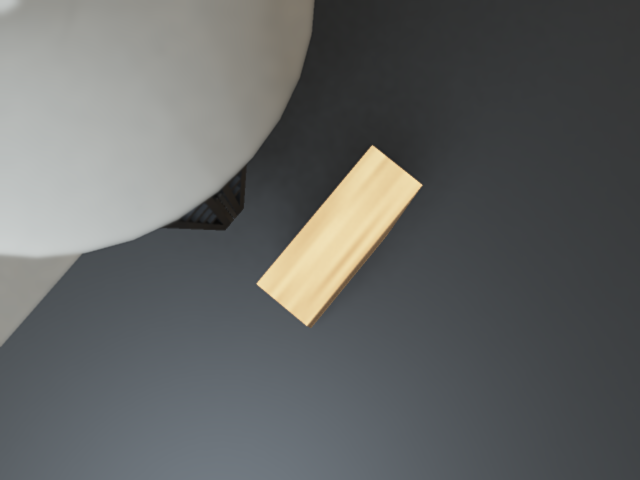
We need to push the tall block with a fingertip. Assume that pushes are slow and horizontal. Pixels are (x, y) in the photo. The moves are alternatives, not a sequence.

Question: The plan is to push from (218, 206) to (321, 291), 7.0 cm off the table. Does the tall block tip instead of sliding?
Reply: Yes

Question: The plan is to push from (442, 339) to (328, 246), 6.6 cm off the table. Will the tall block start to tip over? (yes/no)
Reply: yes
